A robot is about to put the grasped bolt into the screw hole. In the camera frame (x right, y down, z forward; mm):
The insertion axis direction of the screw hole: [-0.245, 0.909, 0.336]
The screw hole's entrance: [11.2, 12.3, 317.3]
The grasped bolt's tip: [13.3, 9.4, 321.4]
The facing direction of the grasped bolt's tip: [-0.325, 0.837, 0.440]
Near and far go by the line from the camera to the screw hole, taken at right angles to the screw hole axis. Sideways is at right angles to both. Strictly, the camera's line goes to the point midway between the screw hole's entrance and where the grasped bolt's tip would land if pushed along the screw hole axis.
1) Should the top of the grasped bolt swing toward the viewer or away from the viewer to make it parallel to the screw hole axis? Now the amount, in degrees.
Away, 6 deg
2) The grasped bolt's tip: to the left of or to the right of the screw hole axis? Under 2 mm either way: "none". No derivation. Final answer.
none
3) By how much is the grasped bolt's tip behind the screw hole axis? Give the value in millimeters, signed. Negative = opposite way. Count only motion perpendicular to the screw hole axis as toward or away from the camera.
5.0
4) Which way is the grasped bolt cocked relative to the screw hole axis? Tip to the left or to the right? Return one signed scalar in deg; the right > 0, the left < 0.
-6
